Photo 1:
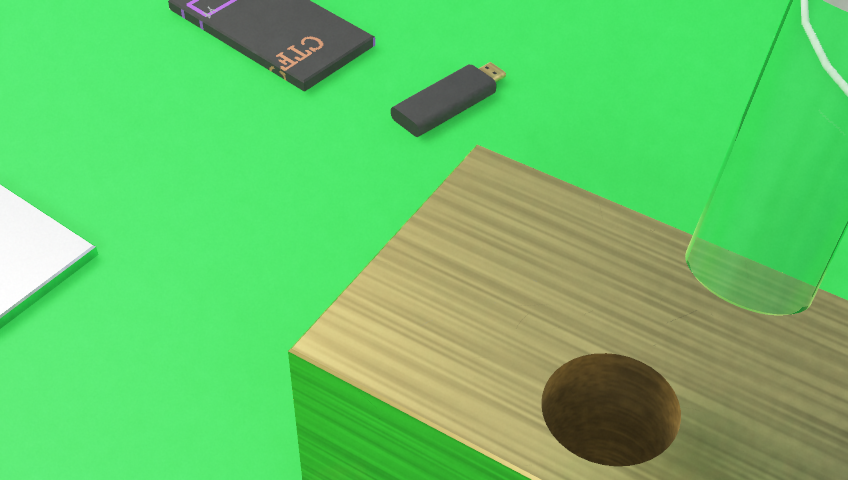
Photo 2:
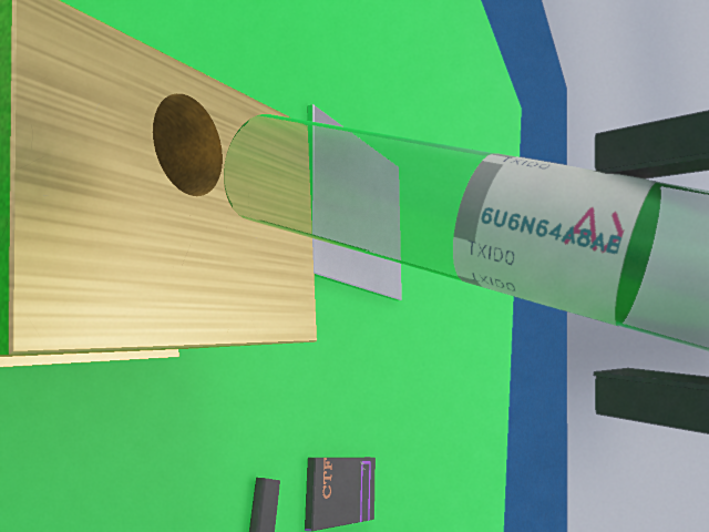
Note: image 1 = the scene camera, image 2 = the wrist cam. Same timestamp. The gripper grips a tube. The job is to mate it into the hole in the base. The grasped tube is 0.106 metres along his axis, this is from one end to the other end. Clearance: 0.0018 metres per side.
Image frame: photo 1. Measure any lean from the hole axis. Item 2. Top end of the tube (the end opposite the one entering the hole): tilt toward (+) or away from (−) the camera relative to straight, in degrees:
-19°
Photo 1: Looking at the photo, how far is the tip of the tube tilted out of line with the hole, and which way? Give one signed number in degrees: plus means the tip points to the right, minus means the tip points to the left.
-8°
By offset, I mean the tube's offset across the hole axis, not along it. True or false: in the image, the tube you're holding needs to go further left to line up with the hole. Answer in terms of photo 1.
True
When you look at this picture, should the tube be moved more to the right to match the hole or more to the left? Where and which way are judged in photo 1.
left
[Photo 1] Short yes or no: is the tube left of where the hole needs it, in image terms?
No
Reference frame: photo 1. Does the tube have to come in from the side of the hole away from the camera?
Yes
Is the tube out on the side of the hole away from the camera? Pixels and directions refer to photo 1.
Yes
